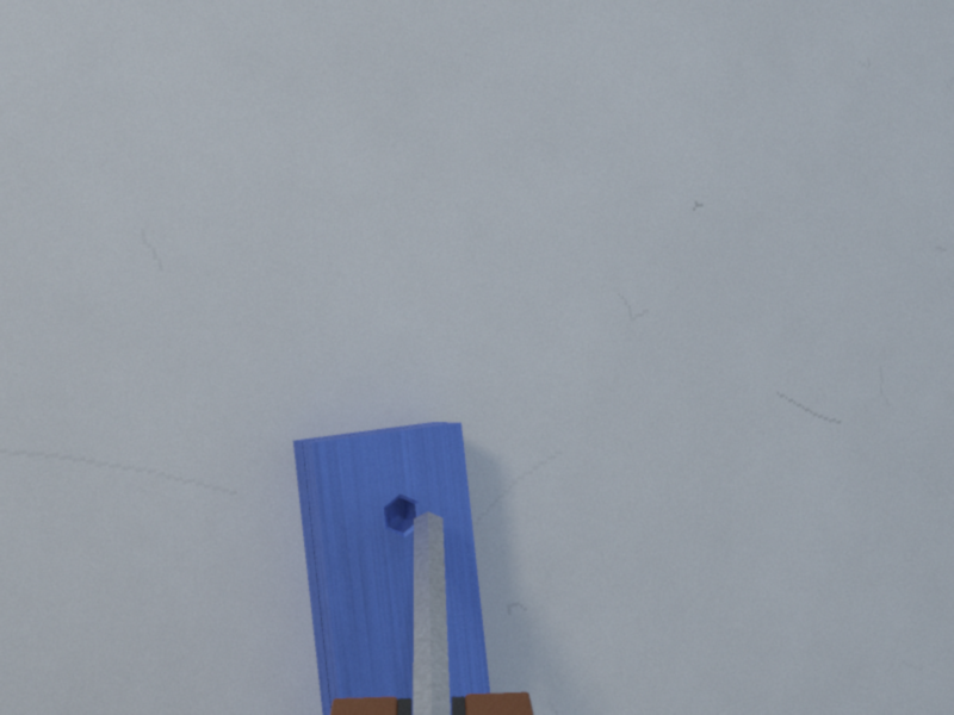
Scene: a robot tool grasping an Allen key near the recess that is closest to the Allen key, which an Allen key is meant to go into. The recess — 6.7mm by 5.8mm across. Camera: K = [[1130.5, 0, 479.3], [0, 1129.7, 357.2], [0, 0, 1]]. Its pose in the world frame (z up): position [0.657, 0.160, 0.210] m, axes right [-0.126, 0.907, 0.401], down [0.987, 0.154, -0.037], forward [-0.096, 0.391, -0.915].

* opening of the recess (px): (402, 515)
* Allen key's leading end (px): (428, 524)
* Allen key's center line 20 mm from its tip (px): (429, 594)
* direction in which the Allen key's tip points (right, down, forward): [-0.05, -0.44, 0.89]
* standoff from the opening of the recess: 5 mm
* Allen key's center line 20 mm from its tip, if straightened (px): (472, 536)
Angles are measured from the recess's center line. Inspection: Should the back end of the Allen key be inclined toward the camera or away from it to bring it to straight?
The back end should be inclined 11° away from the camera.
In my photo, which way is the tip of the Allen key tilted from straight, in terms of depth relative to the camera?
Away from the camera
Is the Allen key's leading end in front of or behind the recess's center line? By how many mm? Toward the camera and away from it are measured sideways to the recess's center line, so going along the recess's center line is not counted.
3 mm behind
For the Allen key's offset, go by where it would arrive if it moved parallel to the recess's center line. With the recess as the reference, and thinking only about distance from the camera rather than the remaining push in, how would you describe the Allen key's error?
Further from the camera than the target
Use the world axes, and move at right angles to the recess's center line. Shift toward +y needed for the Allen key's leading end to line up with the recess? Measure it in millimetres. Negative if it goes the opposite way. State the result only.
-3
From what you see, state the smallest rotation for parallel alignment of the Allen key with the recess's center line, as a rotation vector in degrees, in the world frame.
[-14, -32, 0]
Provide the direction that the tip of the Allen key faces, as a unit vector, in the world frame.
[-0.52, 0.23, -0.82]
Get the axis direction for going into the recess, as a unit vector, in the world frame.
[0.00, 0.00, -1.00]
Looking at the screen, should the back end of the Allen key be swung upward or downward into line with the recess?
upward
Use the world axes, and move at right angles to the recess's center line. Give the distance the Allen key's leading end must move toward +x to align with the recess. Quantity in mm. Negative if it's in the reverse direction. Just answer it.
-1
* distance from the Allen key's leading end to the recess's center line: 3 mm
